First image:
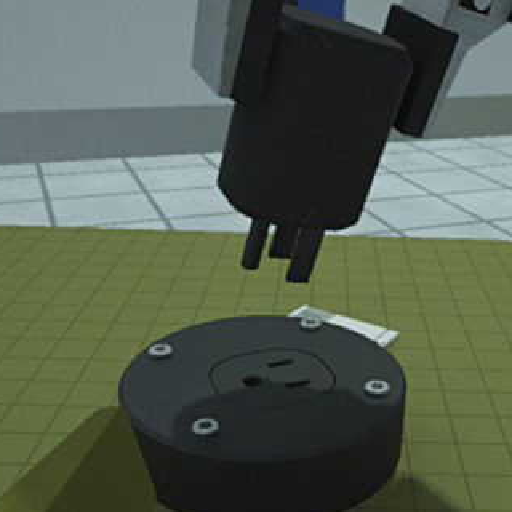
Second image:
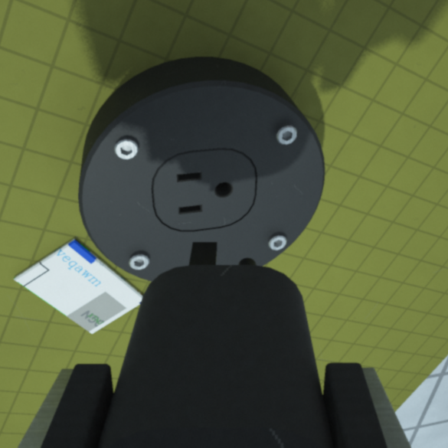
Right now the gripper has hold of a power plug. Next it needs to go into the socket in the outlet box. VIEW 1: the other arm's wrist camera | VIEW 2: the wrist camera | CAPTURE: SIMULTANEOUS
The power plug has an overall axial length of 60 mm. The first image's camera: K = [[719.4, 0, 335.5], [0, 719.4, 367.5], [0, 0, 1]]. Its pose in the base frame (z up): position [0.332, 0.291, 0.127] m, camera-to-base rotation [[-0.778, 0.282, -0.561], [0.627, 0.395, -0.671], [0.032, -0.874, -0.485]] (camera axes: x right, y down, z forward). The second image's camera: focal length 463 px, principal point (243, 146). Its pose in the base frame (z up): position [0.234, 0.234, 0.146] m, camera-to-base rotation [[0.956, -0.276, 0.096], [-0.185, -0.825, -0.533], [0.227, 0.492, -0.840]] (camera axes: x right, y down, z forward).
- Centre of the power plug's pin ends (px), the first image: (269, 268)
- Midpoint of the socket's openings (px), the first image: (272, 376)
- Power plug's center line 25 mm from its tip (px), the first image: (295, 178)
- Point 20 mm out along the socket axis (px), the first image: (271, 311)
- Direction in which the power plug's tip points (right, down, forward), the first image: [-0.30, 0.80, 0.51]
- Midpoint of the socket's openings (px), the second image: (205, 191)
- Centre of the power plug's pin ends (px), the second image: (225, 264)
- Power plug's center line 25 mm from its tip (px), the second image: (222, 332)
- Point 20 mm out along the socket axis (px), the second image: (217, 232)
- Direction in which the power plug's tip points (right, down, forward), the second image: [-0.01, -0.34, 0.94]
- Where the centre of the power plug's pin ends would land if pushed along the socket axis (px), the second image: (205, 194)
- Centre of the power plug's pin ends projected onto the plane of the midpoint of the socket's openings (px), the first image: (271, 374)
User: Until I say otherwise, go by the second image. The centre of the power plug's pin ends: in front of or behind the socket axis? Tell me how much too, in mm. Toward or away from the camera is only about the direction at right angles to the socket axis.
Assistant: 1.0 mm behind
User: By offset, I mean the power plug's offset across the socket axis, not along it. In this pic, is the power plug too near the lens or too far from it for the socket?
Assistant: Too far
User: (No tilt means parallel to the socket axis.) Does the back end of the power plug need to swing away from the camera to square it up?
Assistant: Yes
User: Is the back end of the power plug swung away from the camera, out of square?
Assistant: No
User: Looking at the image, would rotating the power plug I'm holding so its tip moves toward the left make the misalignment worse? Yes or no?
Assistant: No
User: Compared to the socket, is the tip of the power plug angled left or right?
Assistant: Right.
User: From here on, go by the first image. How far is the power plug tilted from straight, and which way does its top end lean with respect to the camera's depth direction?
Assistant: 5 degrees, top end toward the camera
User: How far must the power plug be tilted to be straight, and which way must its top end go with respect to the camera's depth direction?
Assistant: 5 degrees, top end away from the camera
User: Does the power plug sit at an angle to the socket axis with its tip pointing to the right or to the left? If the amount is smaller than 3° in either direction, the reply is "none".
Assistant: Left
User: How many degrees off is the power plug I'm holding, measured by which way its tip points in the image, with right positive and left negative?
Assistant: -15°
